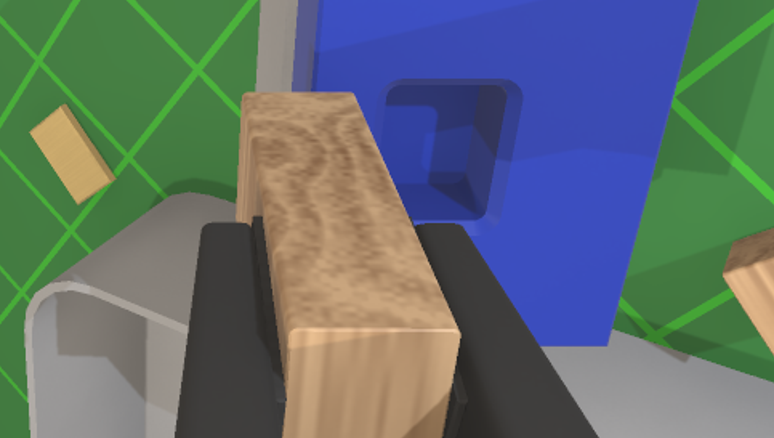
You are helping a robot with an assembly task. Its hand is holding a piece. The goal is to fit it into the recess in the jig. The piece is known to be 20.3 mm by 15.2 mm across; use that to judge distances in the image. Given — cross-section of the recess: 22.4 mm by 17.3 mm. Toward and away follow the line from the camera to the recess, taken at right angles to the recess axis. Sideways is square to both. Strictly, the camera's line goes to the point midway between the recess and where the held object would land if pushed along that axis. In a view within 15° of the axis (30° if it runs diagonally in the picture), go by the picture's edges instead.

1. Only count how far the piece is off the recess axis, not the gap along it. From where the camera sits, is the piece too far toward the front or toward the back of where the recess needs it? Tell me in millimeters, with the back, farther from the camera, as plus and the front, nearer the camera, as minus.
-13.4 mm
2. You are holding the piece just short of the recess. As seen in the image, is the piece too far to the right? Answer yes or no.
No
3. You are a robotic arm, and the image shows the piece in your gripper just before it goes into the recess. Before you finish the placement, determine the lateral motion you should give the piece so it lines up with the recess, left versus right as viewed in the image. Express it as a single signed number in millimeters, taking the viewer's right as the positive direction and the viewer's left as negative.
+18.9 mm
